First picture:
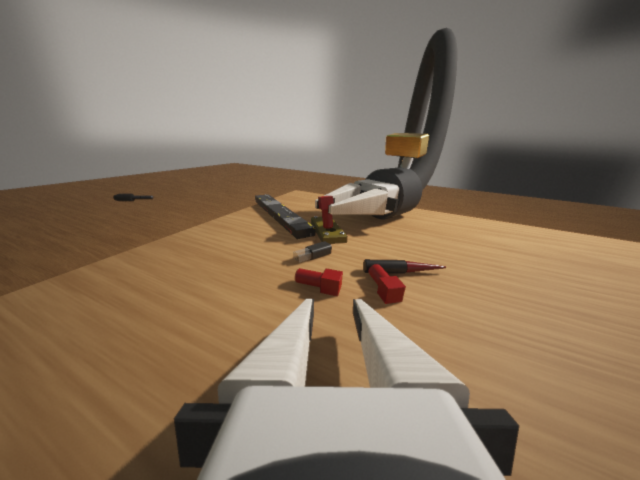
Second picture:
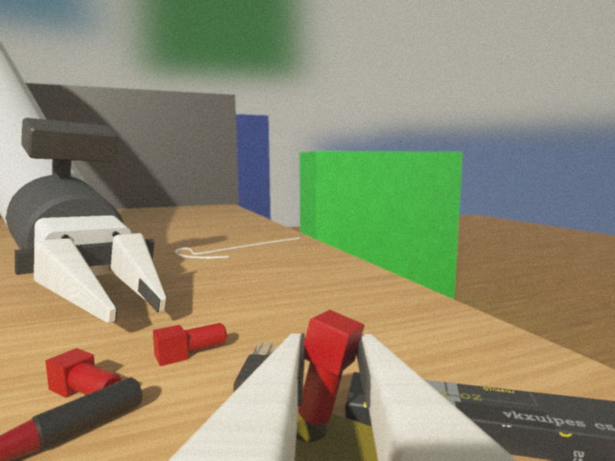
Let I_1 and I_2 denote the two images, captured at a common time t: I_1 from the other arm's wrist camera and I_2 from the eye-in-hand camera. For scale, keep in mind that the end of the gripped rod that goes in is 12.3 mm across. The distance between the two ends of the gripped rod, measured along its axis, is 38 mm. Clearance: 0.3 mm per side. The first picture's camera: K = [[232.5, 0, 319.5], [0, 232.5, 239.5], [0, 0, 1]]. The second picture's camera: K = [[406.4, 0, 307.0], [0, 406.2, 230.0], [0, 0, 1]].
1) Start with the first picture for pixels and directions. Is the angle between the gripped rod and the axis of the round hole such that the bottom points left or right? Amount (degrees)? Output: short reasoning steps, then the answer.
Bottom at (328, 227)
30 mm back along its center line: (325, 202)
If it were straight, that would be at (329, 203)
The difference has a component of 4.0 px left
At about 0.85 px/mm, that's 4.0 / 0.85 = 4.7 mm
Its upper end leans asin(4.7 / 30) = 9° that way, so its bottom points right
Final answer: Right, 9°
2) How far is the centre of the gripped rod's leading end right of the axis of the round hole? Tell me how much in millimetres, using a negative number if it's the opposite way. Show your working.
Bottom at (328, 227), round hole at (331, 229)
Gap along the axis ≈ 3.1 mm
Pushed straight in, it lands at (328, 230)
Its miss has a component of 2.8 px left
Scale that way ≈ 0.82 px/mm
Offset = 2.8 / 0.82 = 3.4 mm
Final answer: -3.4
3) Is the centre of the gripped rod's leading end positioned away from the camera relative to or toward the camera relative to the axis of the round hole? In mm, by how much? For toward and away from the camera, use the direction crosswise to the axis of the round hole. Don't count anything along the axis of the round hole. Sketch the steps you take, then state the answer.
The first picture: bottom at (328, 227), round hole at (331, 229)
The second picture: bottom at (313, 416), round hole at (309, 429)
Let g be the gap along the axis, d the offset away from the first picture's camera, and s the offset to the right in the first picture
s ≈ -3.4 mm
In the first picture it looks 2.4 mm out along the axis: 0.93 g + 0.37 d = 2.4
In the second picture it looks 4.4 mm out along the axis: 0.81 g - 0.42 d - 0.4 s = 4.4
Solving: g = 3.1 mm, d = -1.3 mm
Final answer: Toward, 1.3 mm
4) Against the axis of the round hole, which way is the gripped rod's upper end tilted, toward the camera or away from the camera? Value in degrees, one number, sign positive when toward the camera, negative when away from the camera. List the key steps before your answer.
If it were straight, the gripped rod would be seen about 69° from end-on
It's seen about 79° from end-on
Its upper end leans 79 - 69 = 10° away from the camera, so its bottom points toward the camera
Final answer: -10
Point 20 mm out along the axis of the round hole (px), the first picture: (332, 214)
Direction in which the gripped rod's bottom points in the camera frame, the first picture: [0.10, 0.96, 0.24]
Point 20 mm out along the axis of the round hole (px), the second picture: (308, 378)
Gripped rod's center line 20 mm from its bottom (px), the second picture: (326, 367)
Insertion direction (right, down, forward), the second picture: [0.01, 0.99, 0.16]
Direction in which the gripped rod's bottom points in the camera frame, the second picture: [-0.23, 0.96, 0.18]
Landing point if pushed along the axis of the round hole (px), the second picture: (313, 424)
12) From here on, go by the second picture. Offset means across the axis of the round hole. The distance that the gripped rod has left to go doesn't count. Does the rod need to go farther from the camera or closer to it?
Closer to the camera, by 3.2 mm.
